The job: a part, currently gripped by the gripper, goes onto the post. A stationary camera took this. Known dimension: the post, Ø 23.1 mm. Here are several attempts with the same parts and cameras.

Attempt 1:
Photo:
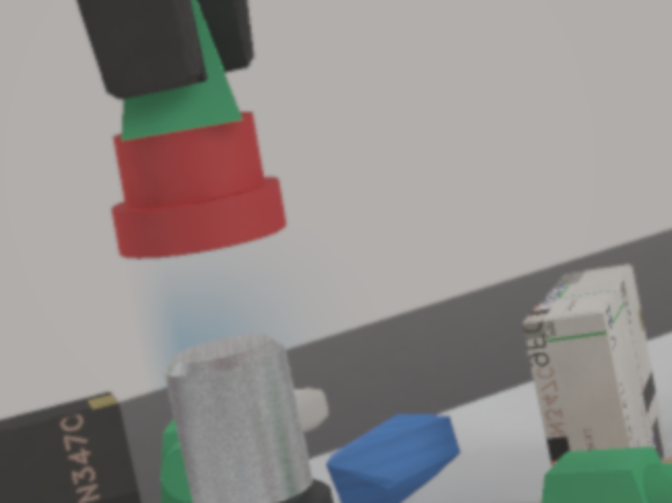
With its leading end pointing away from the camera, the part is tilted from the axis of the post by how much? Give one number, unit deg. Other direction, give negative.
1
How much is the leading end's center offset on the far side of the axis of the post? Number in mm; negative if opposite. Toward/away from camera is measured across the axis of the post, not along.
1.7
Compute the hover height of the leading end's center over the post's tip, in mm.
20.5 mm

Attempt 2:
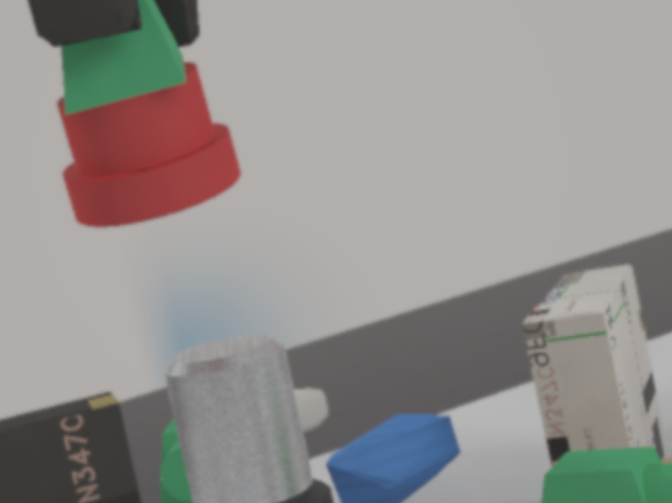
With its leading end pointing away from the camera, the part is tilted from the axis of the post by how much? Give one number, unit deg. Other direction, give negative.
9
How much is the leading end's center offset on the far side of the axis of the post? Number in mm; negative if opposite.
0.7
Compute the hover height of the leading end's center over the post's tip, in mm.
30.4 mm

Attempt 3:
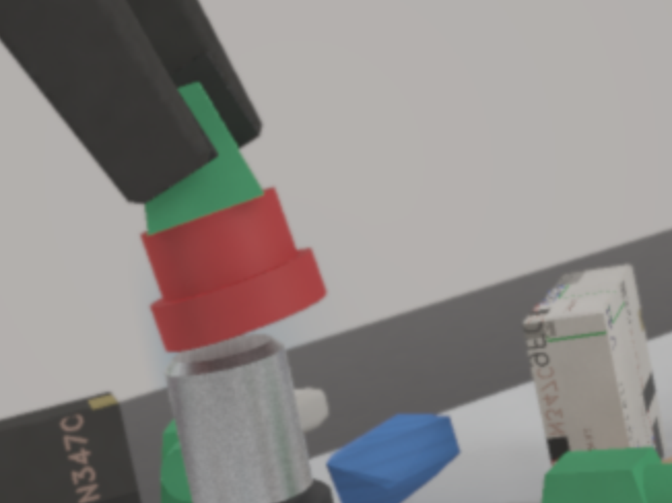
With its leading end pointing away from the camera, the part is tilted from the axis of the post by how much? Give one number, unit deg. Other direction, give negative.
-3
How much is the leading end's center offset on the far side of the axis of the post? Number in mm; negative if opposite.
-3.1
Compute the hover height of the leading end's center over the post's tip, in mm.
4.3 mm

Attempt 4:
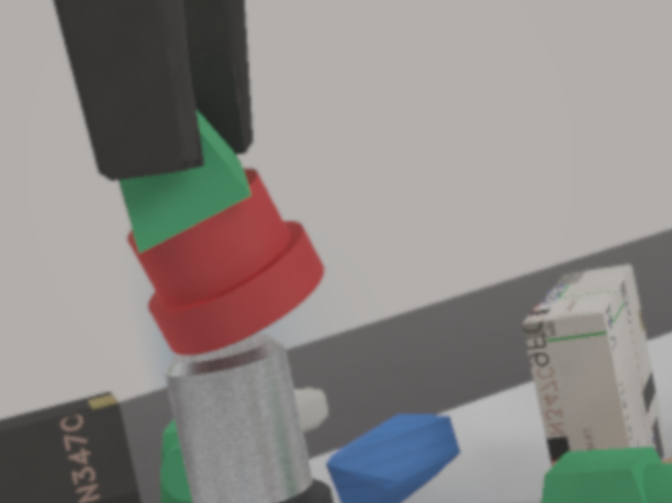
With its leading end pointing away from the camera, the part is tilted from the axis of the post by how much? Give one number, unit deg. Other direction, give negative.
9
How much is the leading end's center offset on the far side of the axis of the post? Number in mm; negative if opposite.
-6.8
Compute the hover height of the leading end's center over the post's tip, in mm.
7.5 mm

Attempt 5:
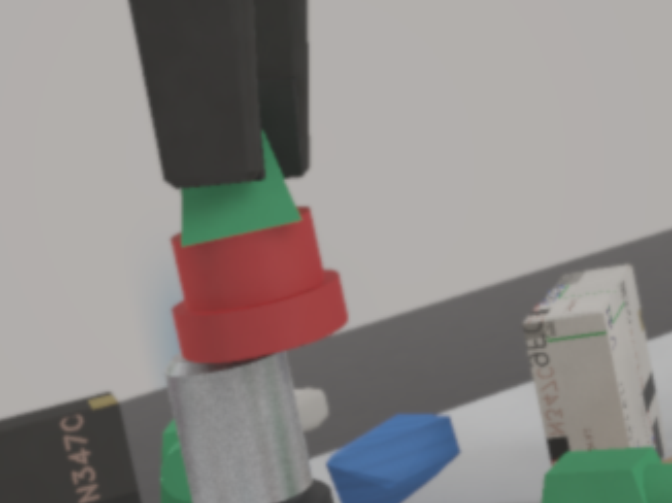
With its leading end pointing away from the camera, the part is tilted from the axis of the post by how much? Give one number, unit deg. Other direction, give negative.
1
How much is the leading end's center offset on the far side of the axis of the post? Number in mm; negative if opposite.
-1.8
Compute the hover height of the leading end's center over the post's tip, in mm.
0.5 mm
